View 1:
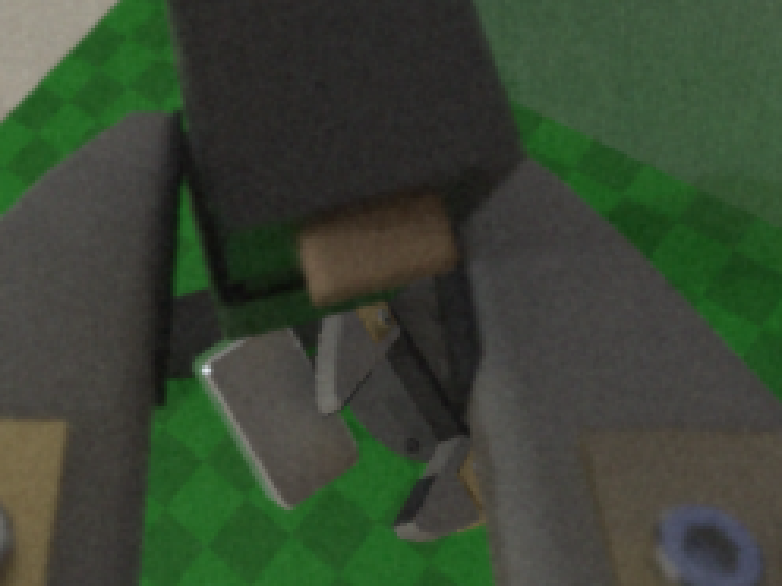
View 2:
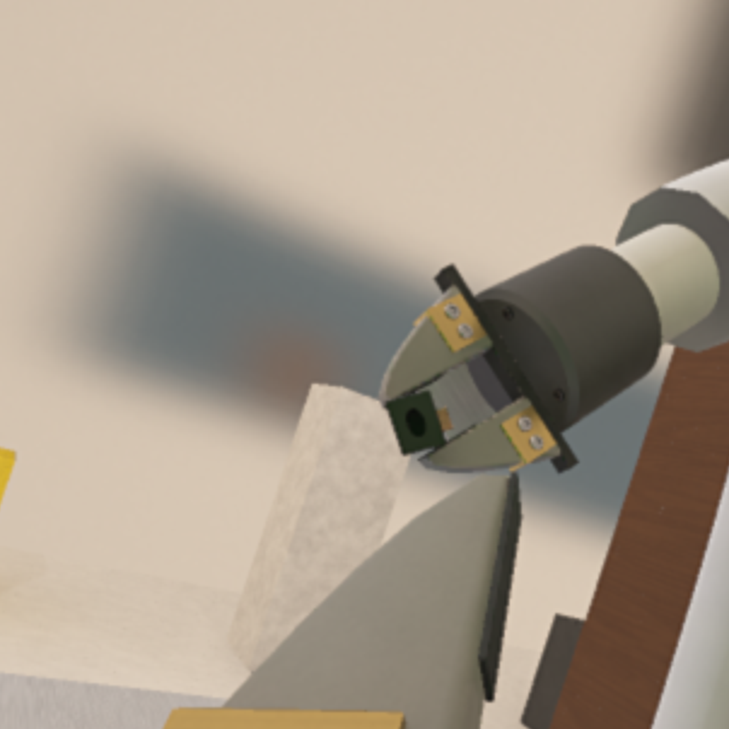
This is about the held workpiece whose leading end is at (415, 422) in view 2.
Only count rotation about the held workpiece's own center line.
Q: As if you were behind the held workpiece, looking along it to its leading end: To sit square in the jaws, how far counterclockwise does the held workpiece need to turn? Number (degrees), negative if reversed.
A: -16

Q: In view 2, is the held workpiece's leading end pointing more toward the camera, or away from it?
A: toward

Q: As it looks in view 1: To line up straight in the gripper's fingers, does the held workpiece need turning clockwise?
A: yes
